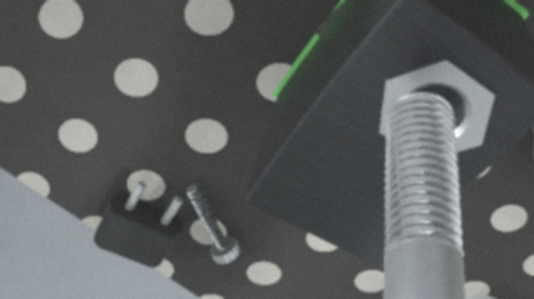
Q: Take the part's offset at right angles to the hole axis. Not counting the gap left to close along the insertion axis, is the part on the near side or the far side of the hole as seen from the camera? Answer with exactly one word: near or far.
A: near

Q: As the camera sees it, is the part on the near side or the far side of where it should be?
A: the near side

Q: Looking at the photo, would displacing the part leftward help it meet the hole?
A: No

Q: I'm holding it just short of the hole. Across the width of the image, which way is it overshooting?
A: To the left.

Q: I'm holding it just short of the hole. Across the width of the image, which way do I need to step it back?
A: To the right.

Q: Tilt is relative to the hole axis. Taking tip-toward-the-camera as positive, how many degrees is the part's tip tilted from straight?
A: 12.5 degrees

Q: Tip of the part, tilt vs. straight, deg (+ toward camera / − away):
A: 12.5°

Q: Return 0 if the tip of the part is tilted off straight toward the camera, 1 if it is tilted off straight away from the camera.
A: 0
